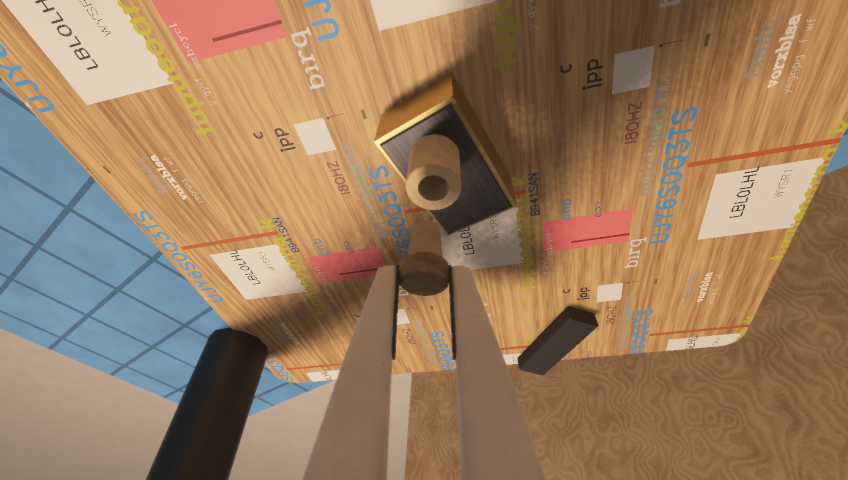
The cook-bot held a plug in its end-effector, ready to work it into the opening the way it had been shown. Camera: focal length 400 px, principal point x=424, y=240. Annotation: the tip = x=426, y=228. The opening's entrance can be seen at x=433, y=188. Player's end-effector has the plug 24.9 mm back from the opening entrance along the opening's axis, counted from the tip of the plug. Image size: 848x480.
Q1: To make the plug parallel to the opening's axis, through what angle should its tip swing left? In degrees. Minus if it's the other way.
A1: 0.0
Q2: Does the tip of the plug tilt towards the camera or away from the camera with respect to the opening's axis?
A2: towards
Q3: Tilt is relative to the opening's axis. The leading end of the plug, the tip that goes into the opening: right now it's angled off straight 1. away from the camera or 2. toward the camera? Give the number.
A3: 2
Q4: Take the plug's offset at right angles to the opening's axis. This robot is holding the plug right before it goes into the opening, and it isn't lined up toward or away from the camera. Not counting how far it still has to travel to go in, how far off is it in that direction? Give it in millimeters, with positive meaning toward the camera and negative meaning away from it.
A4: -2 mm
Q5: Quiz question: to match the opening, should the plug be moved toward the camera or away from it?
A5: Toward it
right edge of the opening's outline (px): x=448, y=189
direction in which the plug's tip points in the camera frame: [0.05, -0.83, 0.55]
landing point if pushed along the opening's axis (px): x=428, y=192
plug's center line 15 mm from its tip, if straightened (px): x=425, y=254
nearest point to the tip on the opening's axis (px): x=431, y=224
